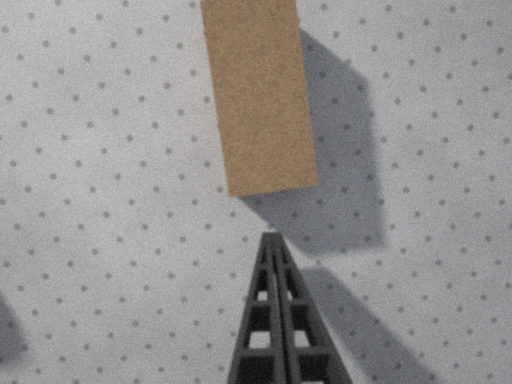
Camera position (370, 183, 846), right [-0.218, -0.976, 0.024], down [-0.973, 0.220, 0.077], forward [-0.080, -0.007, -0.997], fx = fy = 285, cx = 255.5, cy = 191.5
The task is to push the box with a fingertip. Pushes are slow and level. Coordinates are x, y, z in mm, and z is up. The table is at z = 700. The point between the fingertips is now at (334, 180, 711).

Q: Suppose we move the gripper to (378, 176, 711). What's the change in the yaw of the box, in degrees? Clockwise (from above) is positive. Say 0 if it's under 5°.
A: 0

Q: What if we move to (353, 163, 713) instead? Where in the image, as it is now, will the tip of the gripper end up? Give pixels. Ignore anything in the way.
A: (299, 195)

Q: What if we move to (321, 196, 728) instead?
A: (244, 289)

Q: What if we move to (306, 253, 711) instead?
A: (138, 331)

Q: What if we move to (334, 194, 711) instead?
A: (244, 247)

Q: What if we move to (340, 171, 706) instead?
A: (285, 223)
